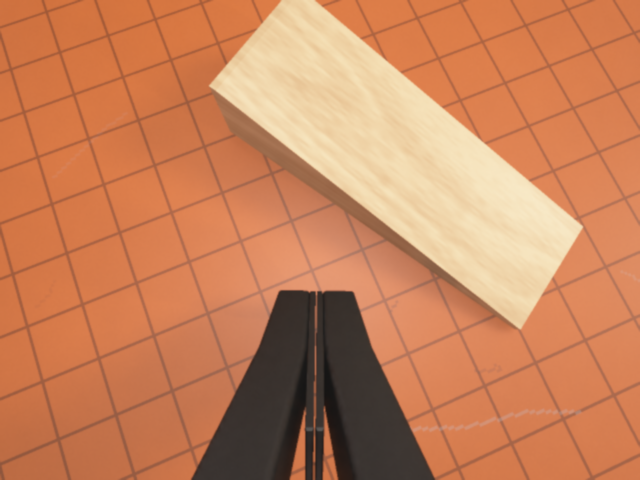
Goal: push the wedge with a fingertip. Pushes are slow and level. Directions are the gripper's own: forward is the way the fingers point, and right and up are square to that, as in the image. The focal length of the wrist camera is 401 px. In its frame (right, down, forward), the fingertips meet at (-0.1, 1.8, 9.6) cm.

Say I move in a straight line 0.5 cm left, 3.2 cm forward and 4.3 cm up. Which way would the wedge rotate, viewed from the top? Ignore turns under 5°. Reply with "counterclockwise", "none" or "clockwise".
clockwise
